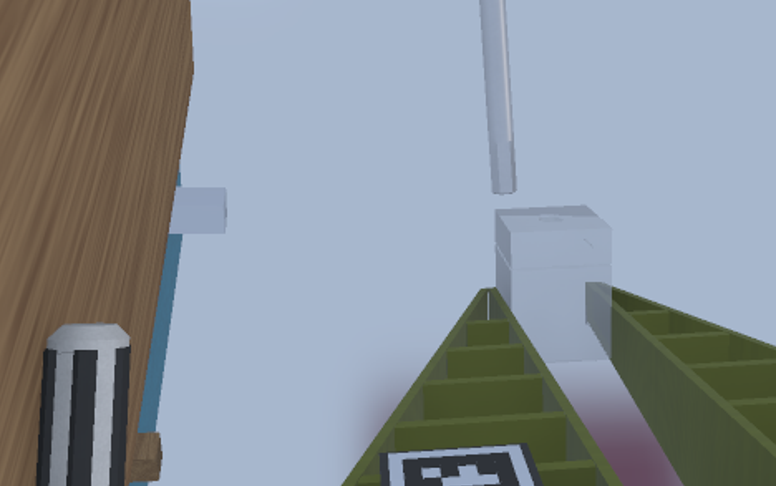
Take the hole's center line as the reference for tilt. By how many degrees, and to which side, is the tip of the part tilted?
2.9° to the right

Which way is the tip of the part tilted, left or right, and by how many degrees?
Right, 2.9 degrees

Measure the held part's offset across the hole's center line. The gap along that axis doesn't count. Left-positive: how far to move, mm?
-8.7 mm

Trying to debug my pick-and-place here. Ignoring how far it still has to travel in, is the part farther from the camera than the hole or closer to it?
Closer
